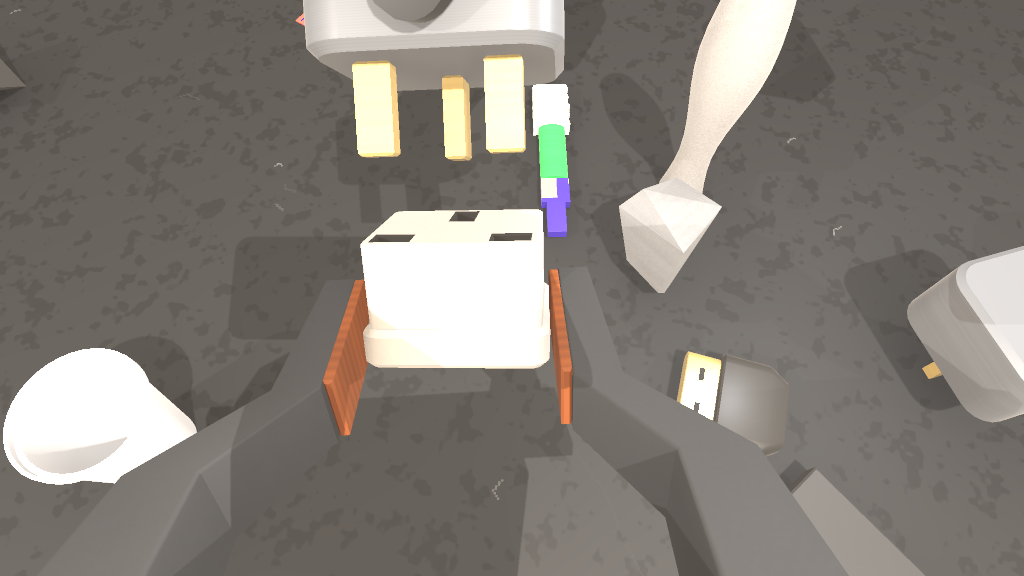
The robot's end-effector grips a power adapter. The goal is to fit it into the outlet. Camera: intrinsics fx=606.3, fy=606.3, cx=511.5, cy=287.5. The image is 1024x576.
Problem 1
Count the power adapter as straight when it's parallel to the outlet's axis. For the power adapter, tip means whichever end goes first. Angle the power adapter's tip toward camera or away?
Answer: away
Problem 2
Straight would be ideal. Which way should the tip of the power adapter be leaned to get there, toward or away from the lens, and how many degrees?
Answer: Away from the lens, 11°
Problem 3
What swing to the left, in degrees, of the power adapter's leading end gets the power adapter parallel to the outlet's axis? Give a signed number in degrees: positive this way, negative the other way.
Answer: -1
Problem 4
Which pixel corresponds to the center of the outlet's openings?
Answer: (459, 224)
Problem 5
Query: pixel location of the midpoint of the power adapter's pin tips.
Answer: (452, 157)
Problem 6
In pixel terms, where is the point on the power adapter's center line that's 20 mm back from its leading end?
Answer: (447, 45)
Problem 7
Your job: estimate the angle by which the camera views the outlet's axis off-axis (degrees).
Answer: 76°
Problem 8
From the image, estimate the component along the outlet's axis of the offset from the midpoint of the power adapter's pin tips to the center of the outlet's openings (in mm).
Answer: 13 mm
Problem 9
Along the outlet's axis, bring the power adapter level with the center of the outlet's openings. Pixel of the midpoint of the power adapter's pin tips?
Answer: (456, 228)
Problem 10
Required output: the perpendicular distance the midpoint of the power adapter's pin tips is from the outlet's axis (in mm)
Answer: 2 mm
